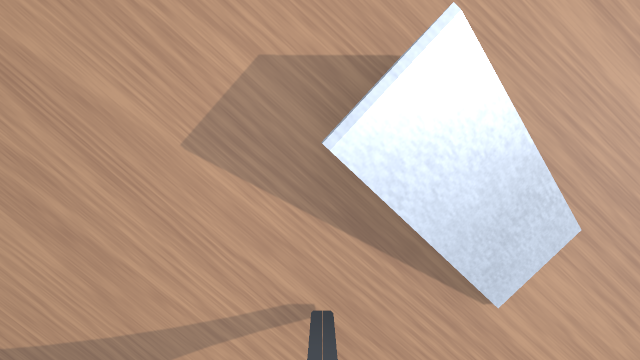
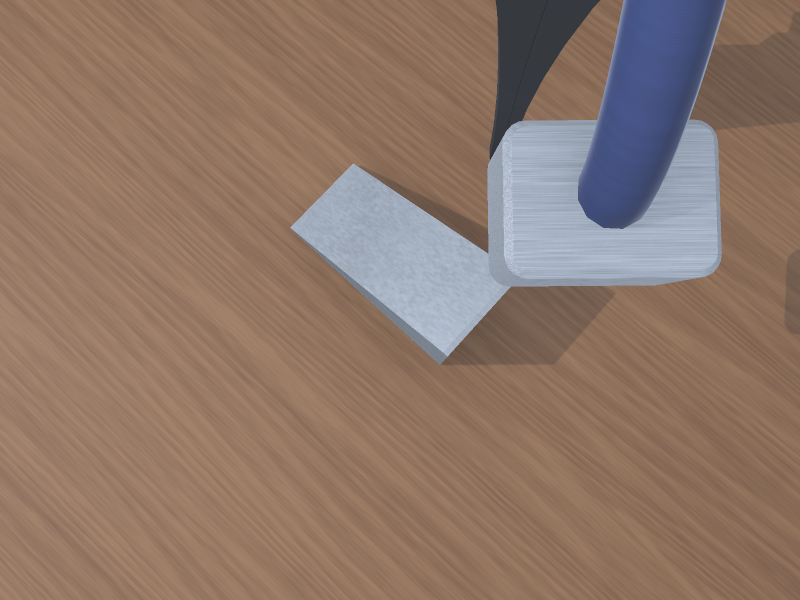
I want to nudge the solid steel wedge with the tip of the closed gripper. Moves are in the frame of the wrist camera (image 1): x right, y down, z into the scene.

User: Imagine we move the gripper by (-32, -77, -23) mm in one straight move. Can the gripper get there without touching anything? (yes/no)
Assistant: yes
